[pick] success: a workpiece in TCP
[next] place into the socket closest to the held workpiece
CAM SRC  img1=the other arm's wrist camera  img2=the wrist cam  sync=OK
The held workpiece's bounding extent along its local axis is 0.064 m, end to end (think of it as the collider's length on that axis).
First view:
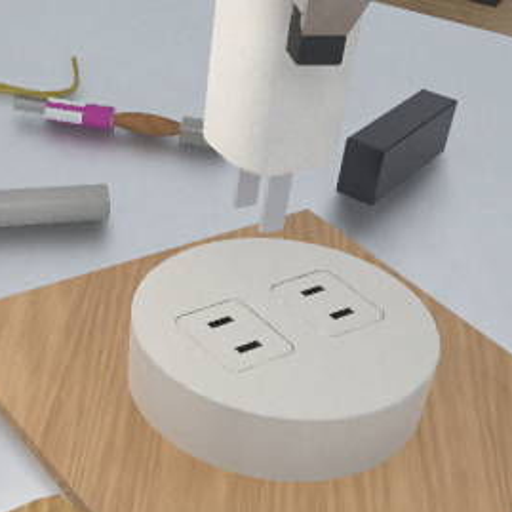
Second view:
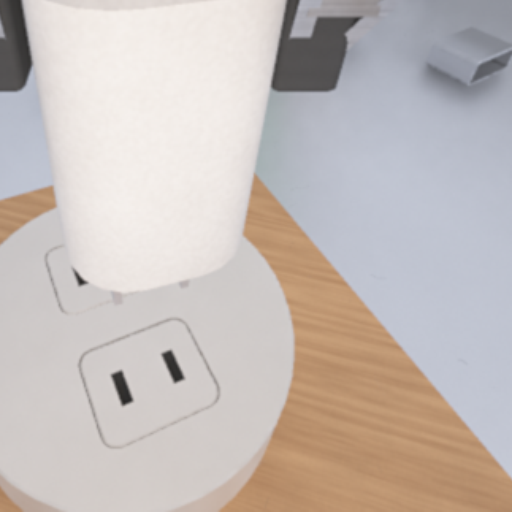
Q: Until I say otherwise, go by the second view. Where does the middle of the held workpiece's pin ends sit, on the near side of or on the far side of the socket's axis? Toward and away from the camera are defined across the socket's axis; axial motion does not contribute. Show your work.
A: The second view: tip at [147, 283], socket at [147, 376]
The first view: tip at [257, 218], socket at [234, 334]
Let g be the gap along the axis, d the offset away from the second view's camera, and s the offset to the right in the second view
s ≈ -0.1 mm
In the second view it looks 15.9 mm out along the axis: 0.42 g + 0.91 d = 15.9
In the first view it looks 28.7 mm out along the axis: 0.82 g + 0.18 d - 0.55 s = 28.7
Solving: g = 34.6 mm, d = 1.5 mm
Answer: far side

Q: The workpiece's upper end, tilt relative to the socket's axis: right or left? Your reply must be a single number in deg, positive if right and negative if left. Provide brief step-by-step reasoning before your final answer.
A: Tip at [147, 283]
50 mm back along its center line: [147, 51]
If it were straight, that would be at [148, 51]
The difference has a component of 0.5 px left
At about 7.97 px/mm, that's 0.5 / 7.97 = 0.1 mm
Its upper end leans asin(0.1 / 50) = 0° that way
Answer: 0

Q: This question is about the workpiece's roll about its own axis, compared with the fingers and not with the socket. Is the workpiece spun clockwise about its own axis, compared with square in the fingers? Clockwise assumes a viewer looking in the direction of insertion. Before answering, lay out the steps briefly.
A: Across its tip, its midline runs from [110, 292] to [182, 274]
Square in the fingers, that would run from [109, 283] to [185, 283]
So it's rolled about 16° counterclockwise
Answer: no

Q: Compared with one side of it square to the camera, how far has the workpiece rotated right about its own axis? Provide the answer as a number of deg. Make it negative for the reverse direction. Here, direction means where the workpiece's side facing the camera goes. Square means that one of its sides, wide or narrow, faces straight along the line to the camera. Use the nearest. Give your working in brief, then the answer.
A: Across its tip, its midline runs from [110, 292] to [182, 274]
Square to the camera, that would run from [109, 283] to [185, 283]
So it's rolled about 16° right
Answer: 16

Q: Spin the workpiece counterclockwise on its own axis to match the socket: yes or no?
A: yes

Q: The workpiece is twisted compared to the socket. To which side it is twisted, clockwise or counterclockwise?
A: Clockwise

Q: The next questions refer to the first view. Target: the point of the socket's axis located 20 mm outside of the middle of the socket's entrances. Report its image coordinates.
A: [243, 270]

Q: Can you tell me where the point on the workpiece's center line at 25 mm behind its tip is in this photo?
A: [271, 120]

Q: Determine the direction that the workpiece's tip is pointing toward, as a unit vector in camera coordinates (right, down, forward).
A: [-0.07, 0.73, 0.68]

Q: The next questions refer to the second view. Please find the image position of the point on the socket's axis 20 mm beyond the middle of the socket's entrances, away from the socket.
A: [148, 331]

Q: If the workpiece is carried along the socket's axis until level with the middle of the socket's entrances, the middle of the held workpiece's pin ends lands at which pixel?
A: [147, 369]

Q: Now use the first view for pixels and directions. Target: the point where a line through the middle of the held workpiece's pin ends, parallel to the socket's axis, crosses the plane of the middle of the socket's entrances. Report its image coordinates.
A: [239, 333]

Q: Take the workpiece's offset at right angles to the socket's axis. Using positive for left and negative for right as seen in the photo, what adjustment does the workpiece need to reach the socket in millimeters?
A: +1.5 mm

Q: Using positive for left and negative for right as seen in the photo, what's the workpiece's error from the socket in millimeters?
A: -1.5 mm

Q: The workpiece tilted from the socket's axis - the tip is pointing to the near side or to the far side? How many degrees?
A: 0°
